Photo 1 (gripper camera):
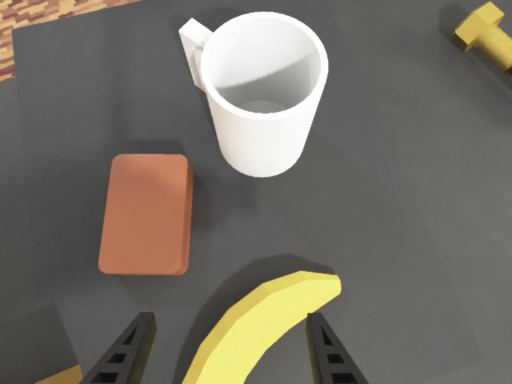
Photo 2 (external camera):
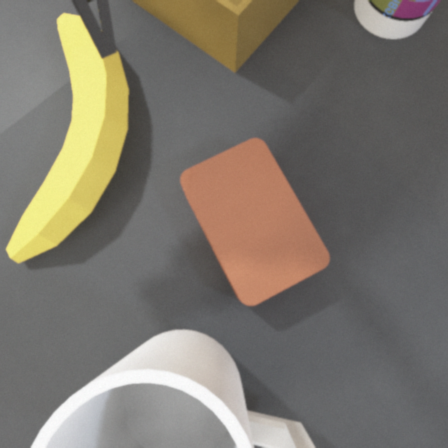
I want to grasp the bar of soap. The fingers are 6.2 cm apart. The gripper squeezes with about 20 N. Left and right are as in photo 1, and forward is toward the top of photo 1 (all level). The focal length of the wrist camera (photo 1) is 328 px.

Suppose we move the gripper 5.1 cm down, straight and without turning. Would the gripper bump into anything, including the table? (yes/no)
no
